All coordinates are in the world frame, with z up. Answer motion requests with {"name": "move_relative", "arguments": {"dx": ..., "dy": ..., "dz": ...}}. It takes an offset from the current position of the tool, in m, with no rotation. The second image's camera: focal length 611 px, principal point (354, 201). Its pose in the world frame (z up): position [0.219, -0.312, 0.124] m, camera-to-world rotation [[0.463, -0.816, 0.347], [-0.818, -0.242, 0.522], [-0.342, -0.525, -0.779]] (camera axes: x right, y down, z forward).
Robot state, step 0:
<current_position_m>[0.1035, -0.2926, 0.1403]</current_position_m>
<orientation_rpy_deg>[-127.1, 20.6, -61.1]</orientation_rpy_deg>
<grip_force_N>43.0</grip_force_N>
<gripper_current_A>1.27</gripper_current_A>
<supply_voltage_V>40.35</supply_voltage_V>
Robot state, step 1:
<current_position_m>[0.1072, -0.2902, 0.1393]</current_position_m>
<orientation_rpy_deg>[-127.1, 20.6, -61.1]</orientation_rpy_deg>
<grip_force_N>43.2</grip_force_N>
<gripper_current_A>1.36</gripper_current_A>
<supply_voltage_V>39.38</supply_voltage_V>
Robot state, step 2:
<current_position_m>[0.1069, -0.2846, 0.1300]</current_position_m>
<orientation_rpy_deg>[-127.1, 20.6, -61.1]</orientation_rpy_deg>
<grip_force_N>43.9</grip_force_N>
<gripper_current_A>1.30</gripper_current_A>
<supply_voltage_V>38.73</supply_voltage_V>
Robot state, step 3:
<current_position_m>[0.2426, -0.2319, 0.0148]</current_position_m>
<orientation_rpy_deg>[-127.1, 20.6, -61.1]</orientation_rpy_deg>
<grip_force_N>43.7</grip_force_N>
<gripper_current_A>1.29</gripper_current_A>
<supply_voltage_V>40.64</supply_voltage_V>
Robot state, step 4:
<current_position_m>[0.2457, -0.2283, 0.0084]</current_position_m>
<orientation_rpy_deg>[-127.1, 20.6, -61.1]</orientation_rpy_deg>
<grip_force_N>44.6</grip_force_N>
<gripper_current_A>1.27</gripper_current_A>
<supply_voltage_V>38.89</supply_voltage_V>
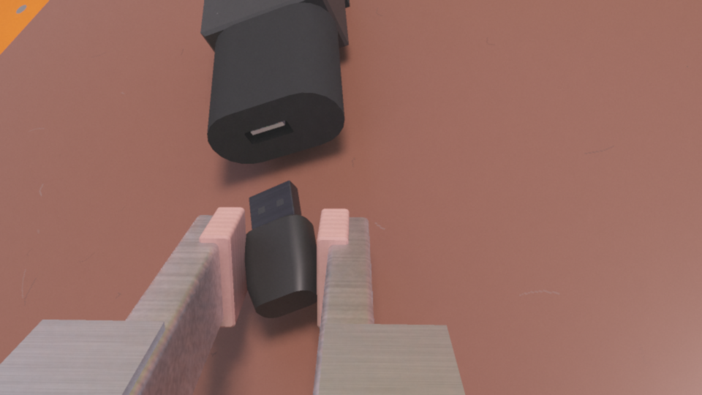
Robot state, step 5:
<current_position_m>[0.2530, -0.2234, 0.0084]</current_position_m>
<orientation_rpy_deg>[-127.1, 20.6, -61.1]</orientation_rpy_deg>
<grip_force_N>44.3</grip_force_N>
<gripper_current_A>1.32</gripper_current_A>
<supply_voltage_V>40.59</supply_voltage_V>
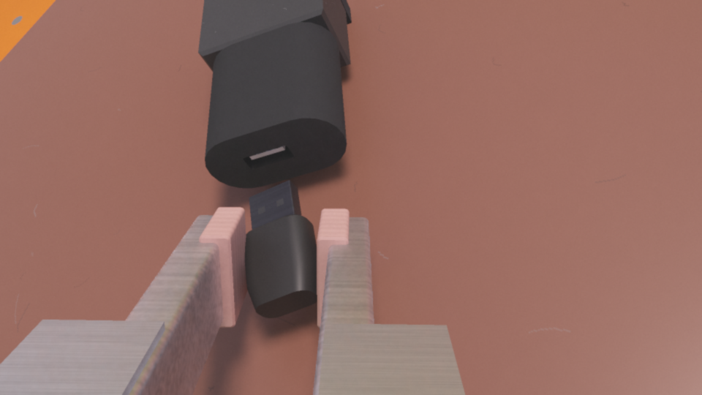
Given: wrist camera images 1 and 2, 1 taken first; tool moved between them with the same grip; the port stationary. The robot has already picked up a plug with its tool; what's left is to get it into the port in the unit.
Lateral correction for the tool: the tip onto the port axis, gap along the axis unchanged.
{"name": "move_relative", "arguments": {"dx": -0.0004, "dy": 0.0007, "dz": 0.0012}}
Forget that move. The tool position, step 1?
[0.1072, -0.2902, 0.1393]
